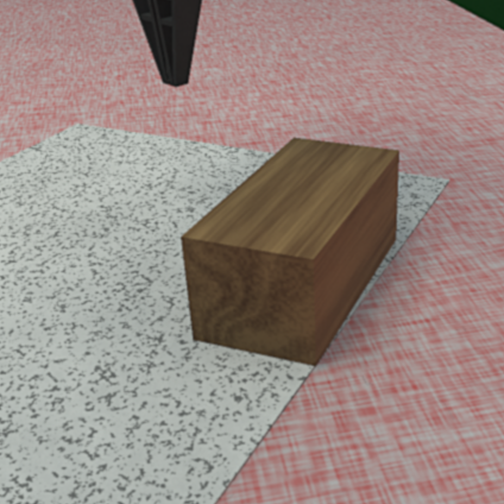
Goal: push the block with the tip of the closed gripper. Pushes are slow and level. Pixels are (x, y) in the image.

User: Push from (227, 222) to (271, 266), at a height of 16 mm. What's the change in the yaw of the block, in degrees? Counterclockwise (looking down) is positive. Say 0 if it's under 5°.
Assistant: 20
